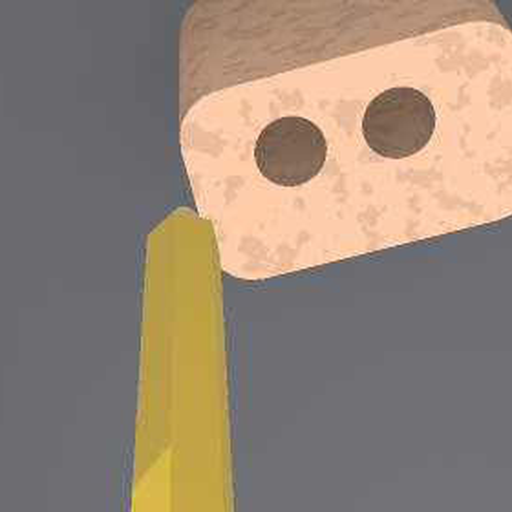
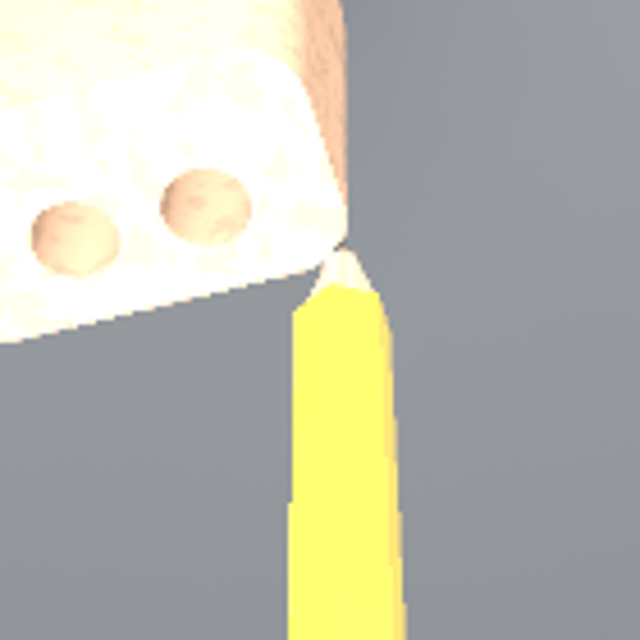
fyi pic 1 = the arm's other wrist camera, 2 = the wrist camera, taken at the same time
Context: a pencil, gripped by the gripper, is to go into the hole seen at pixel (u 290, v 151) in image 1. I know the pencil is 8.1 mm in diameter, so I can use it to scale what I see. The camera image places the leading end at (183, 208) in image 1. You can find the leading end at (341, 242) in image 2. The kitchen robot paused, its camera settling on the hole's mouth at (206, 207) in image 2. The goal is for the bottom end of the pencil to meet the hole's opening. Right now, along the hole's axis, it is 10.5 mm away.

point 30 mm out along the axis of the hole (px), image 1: (308, 255)
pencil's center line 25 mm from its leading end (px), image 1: (183, 296)
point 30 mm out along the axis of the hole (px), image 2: (184, 406)
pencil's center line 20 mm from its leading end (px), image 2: (343, 387)
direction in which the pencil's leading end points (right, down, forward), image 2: [-0.03, -0.54, 0.84]
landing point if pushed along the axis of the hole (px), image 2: (341, 181)
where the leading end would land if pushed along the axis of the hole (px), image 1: (183, 174)
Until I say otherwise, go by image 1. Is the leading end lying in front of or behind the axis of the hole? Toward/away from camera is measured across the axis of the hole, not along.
behind
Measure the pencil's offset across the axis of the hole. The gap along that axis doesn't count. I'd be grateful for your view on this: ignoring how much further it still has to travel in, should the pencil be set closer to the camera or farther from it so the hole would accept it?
closer
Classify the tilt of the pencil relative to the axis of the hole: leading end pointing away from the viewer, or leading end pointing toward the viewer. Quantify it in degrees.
2° away
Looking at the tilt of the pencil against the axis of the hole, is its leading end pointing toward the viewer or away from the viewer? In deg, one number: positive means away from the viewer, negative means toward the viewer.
2
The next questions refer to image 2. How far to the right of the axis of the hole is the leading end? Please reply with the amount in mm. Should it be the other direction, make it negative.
12
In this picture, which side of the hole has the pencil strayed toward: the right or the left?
It has strayed toward the right.
